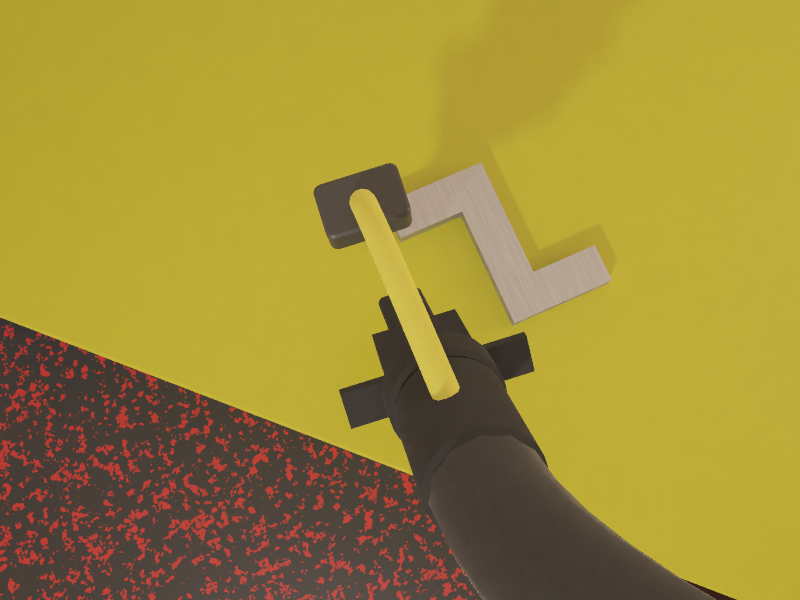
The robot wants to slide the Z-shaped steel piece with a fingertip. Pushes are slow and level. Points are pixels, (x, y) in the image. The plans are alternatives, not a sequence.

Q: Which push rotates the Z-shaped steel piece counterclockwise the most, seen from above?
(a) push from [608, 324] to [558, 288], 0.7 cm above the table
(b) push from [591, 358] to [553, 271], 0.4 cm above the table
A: (b)
